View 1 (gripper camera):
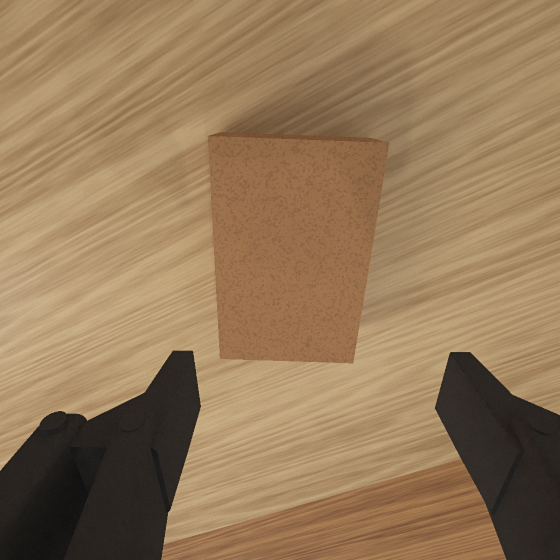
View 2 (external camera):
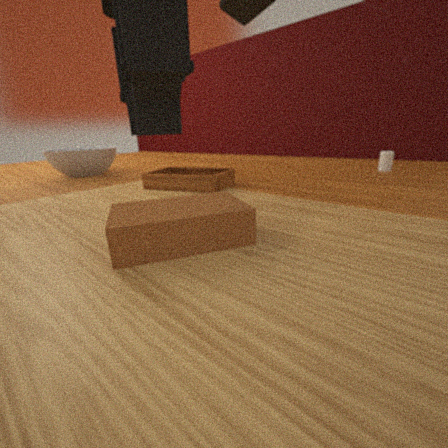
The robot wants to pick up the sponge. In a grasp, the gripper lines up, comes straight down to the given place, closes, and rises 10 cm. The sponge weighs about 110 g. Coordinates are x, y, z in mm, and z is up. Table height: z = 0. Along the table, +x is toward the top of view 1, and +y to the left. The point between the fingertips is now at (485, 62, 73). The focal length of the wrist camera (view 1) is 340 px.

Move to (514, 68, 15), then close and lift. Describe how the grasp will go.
It's held firmly, and lifts cleanly.

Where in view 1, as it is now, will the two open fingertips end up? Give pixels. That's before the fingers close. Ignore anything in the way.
(206, 219) and (377, 219)

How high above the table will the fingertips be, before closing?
15 mm

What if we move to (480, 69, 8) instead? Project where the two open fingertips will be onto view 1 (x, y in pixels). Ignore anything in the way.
(215, 287) and (363, 287)

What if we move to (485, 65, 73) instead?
(184, 380) and (429, 381)

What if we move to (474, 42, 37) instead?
(272, 336) and (446, 336)

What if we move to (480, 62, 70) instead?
(201, 385) and (433, 386)

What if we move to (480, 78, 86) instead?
(123, 430) and (392, 432)

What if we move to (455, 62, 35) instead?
(226, 372) and (387, 373)
